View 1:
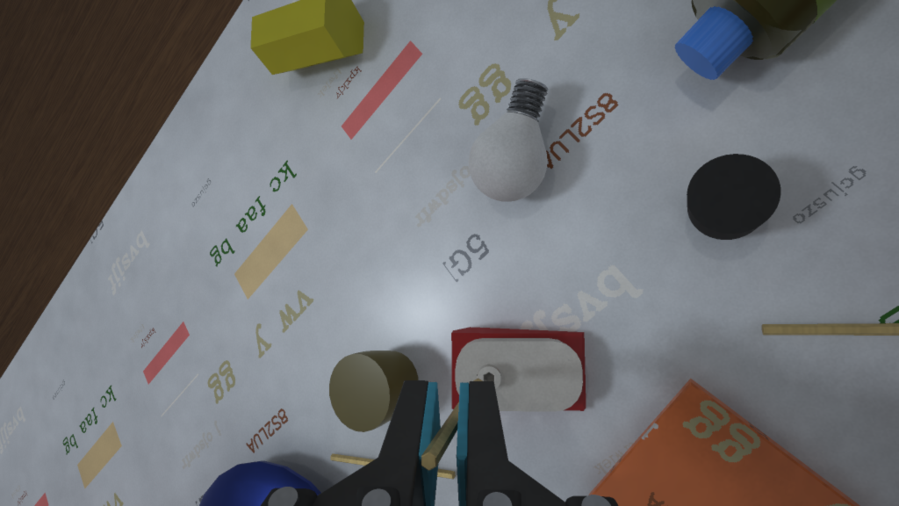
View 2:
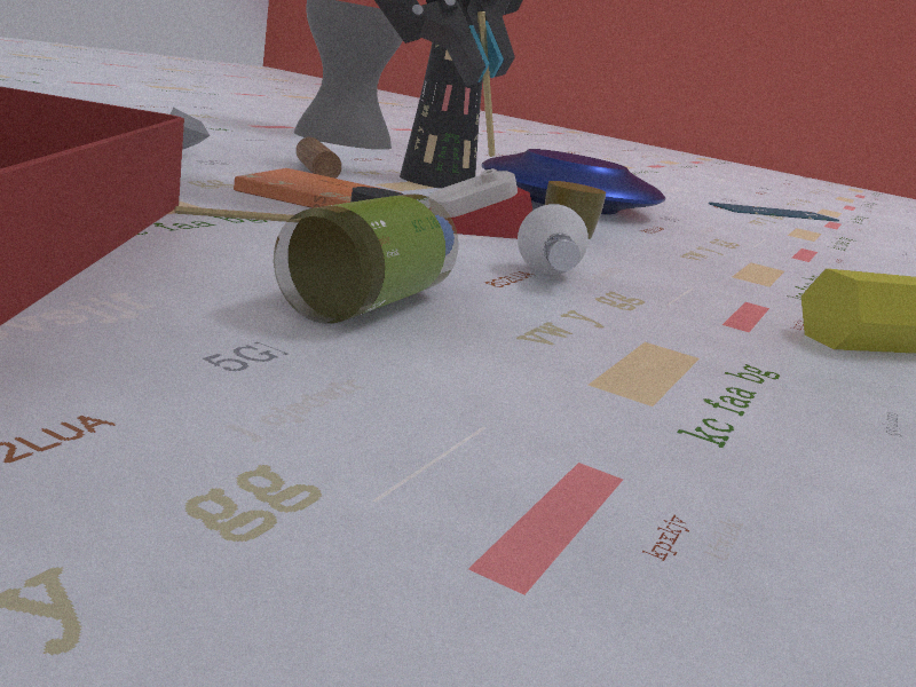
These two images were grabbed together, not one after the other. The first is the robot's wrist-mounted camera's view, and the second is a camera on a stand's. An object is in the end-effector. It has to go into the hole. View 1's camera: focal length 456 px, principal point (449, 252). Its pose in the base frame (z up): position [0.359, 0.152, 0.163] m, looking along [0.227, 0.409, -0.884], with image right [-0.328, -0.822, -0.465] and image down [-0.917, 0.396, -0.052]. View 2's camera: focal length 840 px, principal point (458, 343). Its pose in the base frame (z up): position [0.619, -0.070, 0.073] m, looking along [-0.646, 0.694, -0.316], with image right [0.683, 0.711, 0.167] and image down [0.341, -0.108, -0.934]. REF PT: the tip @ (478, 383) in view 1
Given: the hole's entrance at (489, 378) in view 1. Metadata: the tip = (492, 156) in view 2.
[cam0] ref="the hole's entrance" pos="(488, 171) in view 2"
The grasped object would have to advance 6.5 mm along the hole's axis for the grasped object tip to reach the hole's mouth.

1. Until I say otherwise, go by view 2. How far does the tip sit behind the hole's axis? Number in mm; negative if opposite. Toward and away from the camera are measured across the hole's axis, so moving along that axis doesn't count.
1.3
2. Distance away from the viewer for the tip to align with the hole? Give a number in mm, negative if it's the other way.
-1.3
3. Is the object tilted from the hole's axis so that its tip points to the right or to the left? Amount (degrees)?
Left, 7°
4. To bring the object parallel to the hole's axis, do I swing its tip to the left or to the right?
Right
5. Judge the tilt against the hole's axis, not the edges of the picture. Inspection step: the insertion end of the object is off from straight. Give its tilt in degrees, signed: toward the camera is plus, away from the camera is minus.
3°
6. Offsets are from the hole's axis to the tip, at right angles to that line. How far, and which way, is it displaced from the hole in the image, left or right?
3.1 mm right
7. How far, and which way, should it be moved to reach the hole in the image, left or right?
3.1 mm left
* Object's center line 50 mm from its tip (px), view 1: (443, 438)
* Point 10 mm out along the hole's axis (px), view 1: (489, 385)
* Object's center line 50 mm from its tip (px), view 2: (483, 40)
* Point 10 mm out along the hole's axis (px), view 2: (484, 150)
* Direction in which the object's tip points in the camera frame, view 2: [0.09, 0.90, 0.42]
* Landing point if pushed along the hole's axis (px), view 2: (494, 169)
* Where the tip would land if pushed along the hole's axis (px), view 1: (478, 378)
